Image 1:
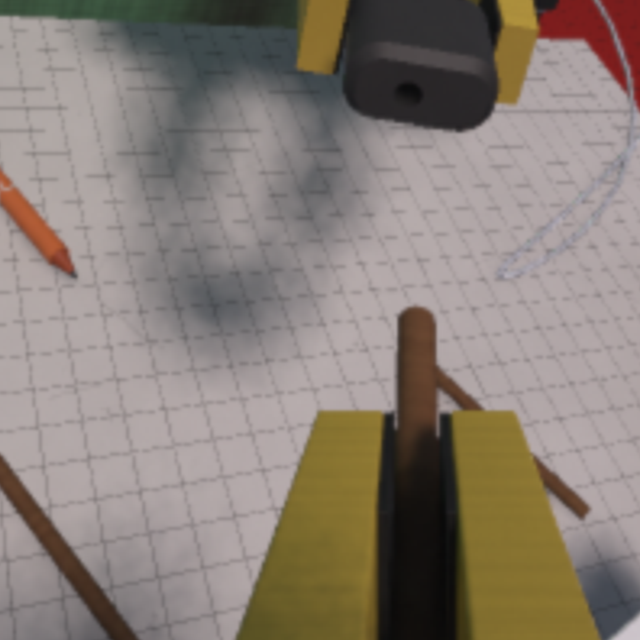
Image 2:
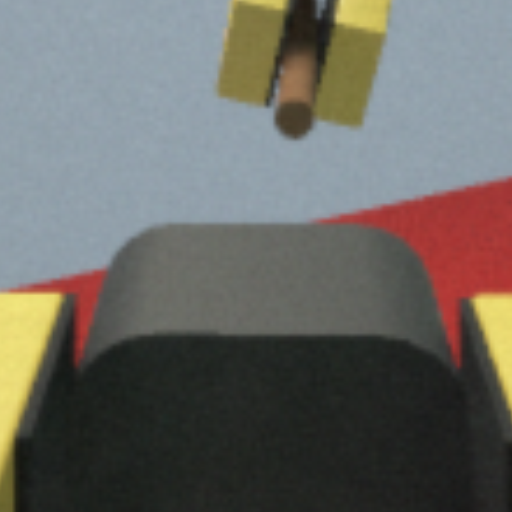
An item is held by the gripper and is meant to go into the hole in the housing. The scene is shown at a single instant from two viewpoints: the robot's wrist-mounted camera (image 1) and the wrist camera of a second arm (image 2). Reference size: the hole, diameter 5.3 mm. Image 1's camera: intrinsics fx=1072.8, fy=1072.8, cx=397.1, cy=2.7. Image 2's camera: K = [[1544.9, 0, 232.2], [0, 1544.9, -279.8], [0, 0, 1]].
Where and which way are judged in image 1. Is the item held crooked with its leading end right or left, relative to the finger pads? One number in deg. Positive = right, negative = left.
0.0
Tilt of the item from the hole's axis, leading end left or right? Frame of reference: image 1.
right
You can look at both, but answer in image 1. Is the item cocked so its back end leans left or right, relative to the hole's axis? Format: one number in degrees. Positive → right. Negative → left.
-1.9
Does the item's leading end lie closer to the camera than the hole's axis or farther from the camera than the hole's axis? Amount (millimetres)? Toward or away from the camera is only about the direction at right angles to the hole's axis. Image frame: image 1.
closer, 2 mm
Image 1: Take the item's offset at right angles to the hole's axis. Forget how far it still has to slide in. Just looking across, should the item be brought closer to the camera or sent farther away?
farther away
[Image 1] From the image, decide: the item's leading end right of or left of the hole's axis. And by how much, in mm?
left, 1 mm
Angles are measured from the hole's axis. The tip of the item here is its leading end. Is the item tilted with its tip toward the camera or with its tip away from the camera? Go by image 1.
It's tilted 2.6° with its tip away from the camera.
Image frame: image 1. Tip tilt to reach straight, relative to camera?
2.6° toward the camera.
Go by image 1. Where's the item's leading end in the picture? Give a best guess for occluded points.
[416, 321]
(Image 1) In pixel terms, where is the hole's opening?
[408, 94]
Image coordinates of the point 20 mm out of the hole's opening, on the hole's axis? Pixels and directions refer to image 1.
[411, 159]
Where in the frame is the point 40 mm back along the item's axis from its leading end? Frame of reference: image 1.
[417, 606]
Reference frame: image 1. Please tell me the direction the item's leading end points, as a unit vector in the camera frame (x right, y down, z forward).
[0.01, -0.41, 0.91]
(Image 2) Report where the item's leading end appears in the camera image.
[294, 119]
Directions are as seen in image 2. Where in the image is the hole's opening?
[295, 316]
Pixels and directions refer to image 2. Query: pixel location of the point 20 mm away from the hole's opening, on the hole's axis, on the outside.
[291, 238]
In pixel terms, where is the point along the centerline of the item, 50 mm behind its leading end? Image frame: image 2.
[302, 24]
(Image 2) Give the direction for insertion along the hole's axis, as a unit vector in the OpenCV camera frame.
[-0.02, 0.00, -1.00]
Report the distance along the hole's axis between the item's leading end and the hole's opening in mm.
59 mm
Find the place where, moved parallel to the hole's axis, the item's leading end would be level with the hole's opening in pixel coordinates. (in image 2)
[307, 297]
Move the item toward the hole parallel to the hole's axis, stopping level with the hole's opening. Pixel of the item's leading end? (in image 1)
[404, 86]
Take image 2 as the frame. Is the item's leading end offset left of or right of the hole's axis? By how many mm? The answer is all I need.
right, 1 mm
